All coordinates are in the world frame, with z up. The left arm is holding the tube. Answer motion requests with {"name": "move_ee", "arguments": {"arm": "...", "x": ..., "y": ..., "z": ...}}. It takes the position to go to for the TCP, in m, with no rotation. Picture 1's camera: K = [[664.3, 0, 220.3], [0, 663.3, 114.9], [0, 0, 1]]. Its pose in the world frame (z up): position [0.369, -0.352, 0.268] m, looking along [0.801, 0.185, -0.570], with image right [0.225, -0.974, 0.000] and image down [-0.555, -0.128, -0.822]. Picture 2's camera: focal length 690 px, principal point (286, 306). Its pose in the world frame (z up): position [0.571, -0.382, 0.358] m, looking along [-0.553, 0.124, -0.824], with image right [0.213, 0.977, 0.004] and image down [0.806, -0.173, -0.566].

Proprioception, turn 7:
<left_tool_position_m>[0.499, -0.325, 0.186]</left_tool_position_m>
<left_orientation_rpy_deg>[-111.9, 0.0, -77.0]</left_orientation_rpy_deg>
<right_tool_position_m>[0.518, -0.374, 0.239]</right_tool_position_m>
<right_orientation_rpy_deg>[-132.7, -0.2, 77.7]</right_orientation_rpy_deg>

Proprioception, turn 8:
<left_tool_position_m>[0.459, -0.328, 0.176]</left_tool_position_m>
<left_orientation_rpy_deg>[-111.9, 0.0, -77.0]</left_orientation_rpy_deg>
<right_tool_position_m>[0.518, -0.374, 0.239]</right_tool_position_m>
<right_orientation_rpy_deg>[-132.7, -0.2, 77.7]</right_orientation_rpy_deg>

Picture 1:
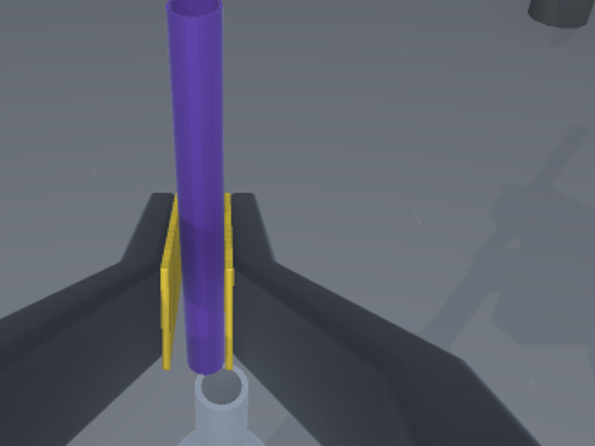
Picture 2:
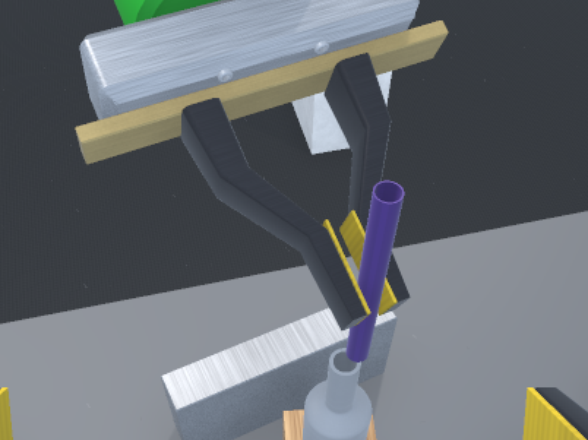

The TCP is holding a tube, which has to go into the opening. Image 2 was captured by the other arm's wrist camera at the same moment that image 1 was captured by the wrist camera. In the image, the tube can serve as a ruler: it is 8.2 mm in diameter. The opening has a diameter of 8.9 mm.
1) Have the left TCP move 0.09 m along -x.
{"name": "move_ee", "arguments": {"arm": "left", "x": 0.369, "y": -0.328, "z": 0.176}}
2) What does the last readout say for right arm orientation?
[-132.7, -0.2, 77.7]
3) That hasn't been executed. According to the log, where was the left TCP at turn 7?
[0.499, -0.325, 0.186]
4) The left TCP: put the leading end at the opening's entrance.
{"name": "move_ee", "arguments": {"arm": "left", "x": 0.458, "y": -0.332, "z": 0.169}}
